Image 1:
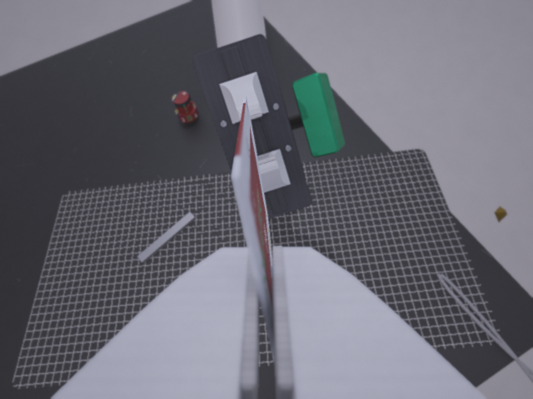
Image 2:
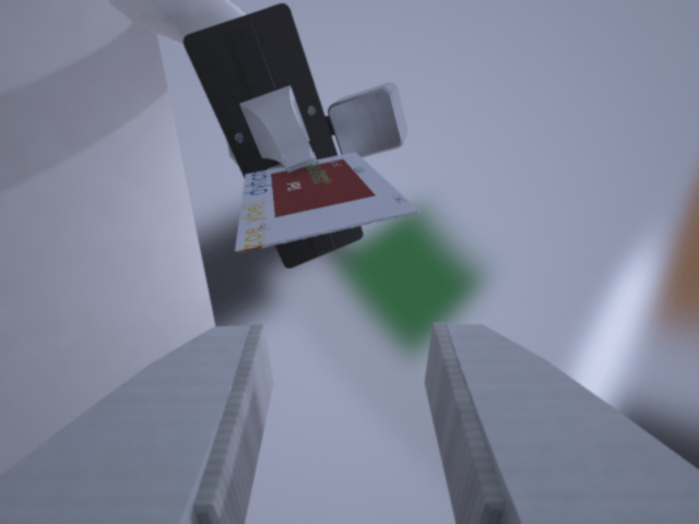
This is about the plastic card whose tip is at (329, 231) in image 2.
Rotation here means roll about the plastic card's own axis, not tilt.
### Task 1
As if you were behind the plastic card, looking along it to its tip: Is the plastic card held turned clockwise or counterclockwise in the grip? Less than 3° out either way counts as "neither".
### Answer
counterclockwise
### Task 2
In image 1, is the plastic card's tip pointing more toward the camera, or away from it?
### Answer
away
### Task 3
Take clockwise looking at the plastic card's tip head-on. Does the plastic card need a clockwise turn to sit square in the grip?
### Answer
no
